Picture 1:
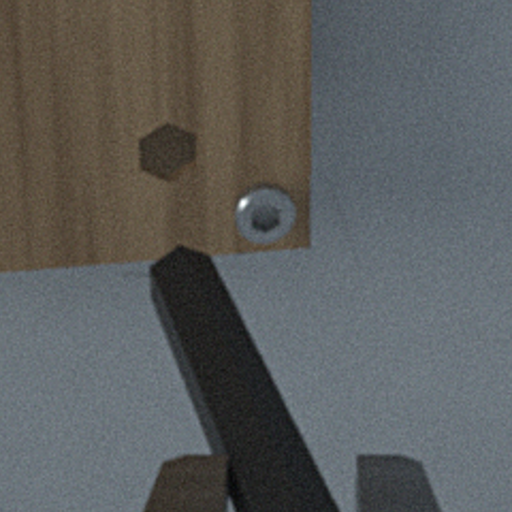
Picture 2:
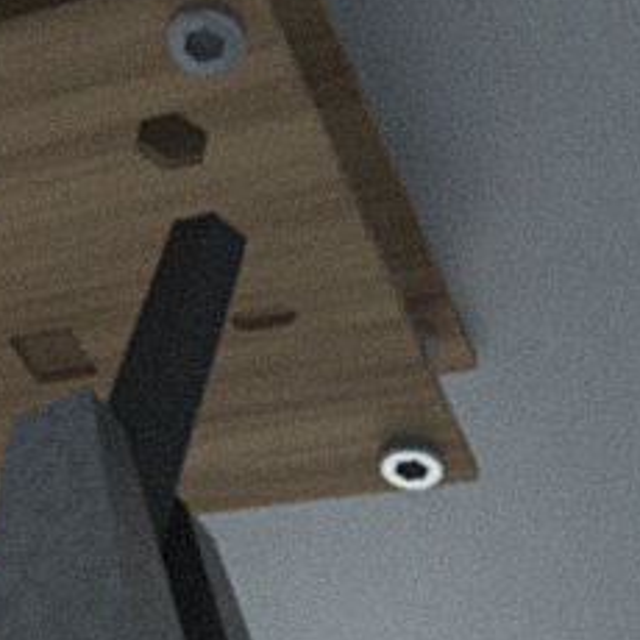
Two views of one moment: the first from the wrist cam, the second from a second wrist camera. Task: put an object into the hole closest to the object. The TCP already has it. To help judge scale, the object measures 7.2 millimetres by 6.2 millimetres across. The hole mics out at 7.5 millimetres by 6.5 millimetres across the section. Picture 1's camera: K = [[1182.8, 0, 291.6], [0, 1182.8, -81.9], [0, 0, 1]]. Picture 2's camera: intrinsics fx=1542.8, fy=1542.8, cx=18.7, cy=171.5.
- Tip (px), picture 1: [180, 275]
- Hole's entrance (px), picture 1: [168, 152]
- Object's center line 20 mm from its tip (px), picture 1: [236, 401]
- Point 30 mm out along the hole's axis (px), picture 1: [185, 308]
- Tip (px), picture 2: [207, 245]
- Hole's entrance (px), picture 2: [171, 142]
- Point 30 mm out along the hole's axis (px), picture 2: [117, 387]
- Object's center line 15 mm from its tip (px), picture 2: [171, 354]
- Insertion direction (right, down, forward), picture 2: [0.21, -0.65, 0.73]
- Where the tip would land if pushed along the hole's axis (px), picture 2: [228, 126]
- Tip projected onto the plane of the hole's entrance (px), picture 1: [171, 199]

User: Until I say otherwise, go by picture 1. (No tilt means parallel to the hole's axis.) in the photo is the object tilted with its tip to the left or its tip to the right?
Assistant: left

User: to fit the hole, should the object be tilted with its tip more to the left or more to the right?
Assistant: right

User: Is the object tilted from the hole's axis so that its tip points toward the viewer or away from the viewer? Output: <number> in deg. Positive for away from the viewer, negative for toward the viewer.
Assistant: -1

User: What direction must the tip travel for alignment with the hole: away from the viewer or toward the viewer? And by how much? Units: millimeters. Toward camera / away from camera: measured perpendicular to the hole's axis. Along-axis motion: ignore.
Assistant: 6 mm toward

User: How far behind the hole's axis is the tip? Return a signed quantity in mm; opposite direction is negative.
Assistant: 6

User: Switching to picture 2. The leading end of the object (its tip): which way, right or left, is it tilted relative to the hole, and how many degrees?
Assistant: Right, 5°

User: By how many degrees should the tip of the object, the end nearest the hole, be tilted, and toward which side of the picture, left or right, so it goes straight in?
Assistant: 5° to the left
